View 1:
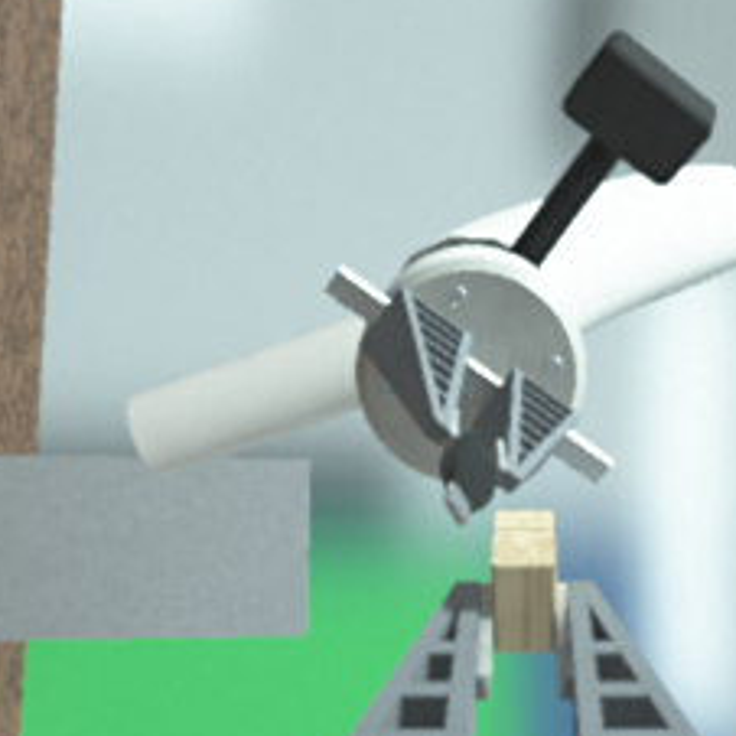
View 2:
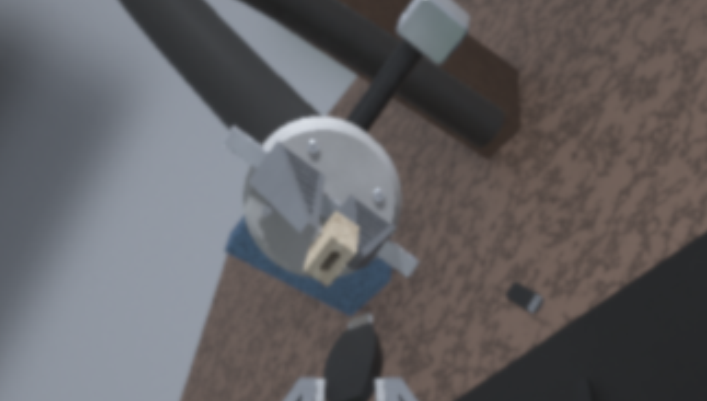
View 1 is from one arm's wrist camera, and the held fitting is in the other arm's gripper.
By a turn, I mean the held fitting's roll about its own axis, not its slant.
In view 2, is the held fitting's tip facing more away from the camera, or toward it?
away
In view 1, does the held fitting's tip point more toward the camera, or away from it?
toward
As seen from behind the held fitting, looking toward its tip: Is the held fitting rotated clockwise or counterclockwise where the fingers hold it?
counterclockwise
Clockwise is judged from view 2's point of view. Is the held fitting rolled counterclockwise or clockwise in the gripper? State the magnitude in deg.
23 degrees counterclockwise
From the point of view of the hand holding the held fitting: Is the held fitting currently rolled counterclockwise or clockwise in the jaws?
counterclockwise
